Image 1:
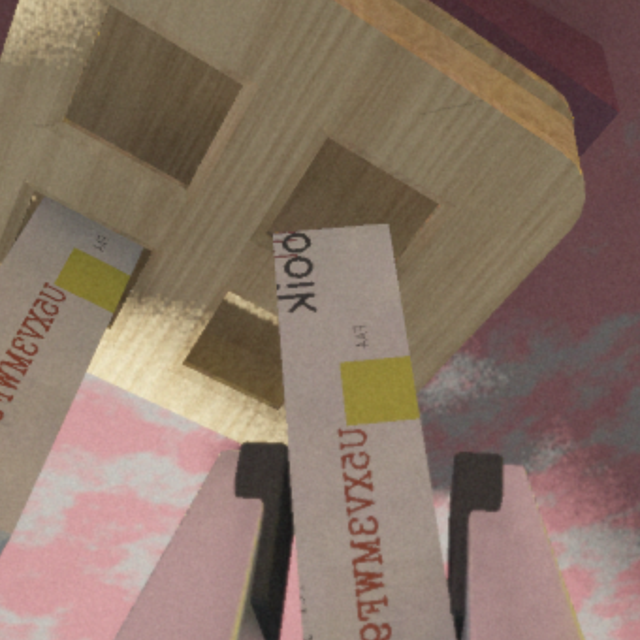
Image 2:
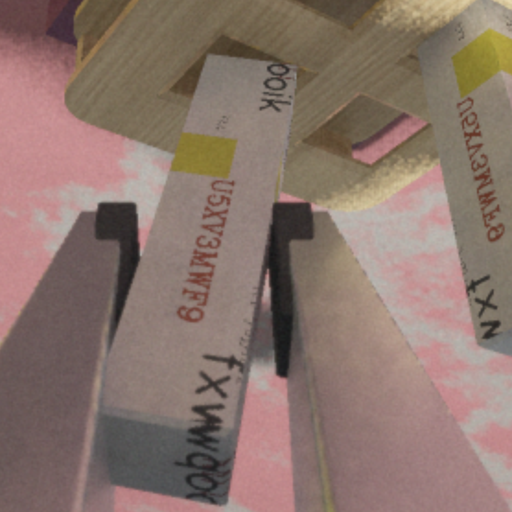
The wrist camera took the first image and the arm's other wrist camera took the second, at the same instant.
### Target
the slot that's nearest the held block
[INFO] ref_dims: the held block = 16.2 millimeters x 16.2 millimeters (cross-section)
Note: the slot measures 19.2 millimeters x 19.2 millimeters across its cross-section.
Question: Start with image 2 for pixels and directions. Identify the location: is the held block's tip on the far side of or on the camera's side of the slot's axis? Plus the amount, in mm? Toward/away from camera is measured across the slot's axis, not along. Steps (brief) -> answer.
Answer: Image 2: tip at [250, 93], slot at [236, 85]
Image 1: tip at [332, 262], slot at [350, 224]
Let g be the gap along the axis, d the offset away from image 2's camera, and s the offset to the right in image 2
s ≈ 2.5 mm
In image 2 it looks 1.6 mm out along the axis: 0.78 g + 0.63 d - 0.01 s = 1.6
In image 1 it looks 6.0 mm out along the axis: 0.54 g - 0.82 d + 0.19 s = 6.0
Solving: g = 4.9 mm, d = -3.5 mm
Final answer: camera's side, 3.5 mm

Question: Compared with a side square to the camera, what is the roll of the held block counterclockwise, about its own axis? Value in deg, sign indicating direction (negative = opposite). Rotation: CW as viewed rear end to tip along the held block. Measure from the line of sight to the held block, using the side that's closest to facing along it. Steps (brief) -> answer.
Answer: Across its tip, its midline runs from [211, 88] to [290, 98]
Square to the camera, that would run from [211, 84] to [289, 102]
So it's rolled about 8° counterclockwise
Final answer: 8

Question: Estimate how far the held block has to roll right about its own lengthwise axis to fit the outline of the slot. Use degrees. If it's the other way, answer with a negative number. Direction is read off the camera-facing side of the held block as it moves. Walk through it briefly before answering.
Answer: Across its tip, its midline runs from [211, 88] to [290, 98]
Matched to the slot, that would run from [217, 71] to [282, 114]
So it's rolled about 32° left
Final answer: 32

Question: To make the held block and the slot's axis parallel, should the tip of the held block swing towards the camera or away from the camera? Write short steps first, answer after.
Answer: If it were straight, the held block would be seen about 52° from end-on
It's seen about 37° from end-on
Its rear end leans 52 - 37 = 15° towards the camera, so its tip points away from the camera
Final answer: towards

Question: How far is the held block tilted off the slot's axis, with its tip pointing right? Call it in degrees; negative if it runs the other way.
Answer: 10

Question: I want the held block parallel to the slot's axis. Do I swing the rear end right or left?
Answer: right
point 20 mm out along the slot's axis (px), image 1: [336, 306]
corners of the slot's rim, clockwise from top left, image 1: [327, 140], [440, 209], [371, 296], [264, 237]
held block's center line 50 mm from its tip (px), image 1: [369, 583]
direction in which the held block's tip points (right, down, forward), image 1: [-0.11, -0.85, 0.51]
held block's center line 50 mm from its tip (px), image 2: [199, 303]
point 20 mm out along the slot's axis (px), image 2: [239, 173]
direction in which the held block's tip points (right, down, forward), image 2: [0.18, -0.57, 0.80]
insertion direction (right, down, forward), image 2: [0.00, -0.77, 0.63]
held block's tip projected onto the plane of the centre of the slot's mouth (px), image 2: [249, 73]
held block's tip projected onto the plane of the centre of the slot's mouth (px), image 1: [335, 244]

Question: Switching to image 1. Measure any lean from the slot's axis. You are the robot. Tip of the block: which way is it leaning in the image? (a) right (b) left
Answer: b

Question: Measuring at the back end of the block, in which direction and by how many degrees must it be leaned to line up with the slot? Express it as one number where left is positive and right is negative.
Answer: +13°
